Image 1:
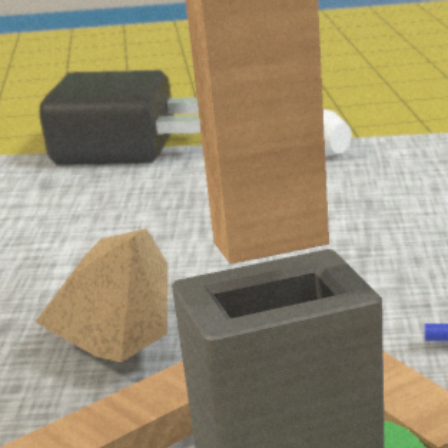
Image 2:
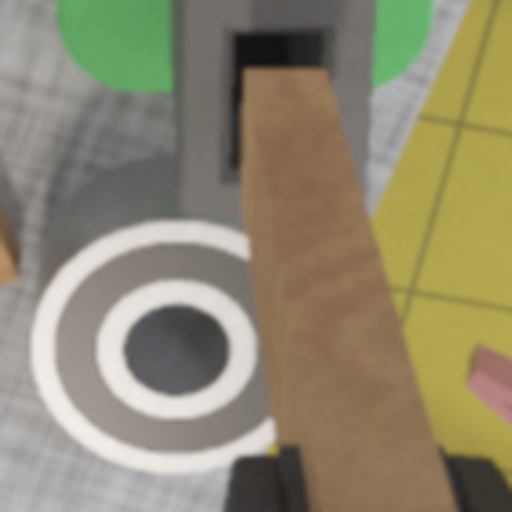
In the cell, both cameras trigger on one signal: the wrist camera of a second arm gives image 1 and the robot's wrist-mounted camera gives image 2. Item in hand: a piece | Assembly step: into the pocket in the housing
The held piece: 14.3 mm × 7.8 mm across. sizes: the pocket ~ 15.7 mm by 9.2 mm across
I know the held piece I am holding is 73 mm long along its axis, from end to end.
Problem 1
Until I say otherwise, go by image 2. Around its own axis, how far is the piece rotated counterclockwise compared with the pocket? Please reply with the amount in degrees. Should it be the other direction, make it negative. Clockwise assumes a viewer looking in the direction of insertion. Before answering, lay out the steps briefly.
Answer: Across its tip, its midline runs from (243, 136) to (323, 137)
Matched to the pocket, that would run from (243, 136) to (323, 137)
So it's rolled about 0°
Answer: 0
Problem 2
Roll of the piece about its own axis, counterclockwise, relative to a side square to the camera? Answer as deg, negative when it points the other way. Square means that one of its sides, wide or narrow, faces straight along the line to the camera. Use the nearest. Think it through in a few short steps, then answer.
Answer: Across its tip, its midline runs from (243, 136) to (323, 137)
Square to the camera, that would run from (243, 144) to (322, 129)
So it's rolled about 13° clockwise
Answer: -13
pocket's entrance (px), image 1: (274, 289)
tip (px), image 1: (271, 243)
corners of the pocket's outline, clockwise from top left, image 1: (212, 287), (314, 266), (337, 291), (231, 314)
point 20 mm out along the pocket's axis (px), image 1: (263, 153)
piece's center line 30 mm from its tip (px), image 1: (252, 18)
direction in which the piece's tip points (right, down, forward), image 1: [0.03, 0.84, 0.54]
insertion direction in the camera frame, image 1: [0.03, 0.84, 0.54]
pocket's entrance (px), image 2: (276, 106)
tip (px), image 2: (283, 137)
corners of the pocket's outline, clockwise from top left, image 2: (233, 34), (325, 35), (318, 175), (229, 175)
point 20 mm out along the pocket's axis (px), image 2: (296, 201)
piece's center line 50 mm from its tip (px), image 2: (352, 469)
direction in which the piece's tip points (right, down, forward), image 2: [0.01, -0.31, 0.95]
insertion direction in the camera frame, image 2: [0.01, -0.31, 0.95]
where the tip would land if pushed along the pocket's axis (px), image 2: (276, 106)
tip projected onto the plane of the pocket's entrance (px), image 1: (274, 289)
